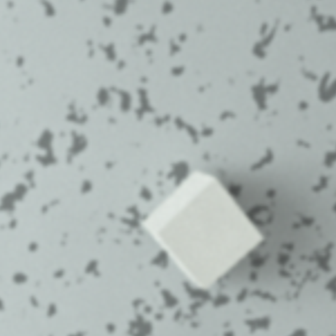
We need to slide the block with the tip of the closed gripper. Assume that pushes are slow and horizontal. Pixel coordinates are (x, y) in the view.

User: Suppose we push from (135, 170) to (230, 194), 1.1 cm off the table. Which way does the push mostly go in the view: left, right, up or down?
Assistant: right

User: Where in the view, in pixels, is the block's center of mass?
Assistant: (200, 230)

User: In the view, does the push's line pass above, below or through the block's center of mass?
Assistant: Above it

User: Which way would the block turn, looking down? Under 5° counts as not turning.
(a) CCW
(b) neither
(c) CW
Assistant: c
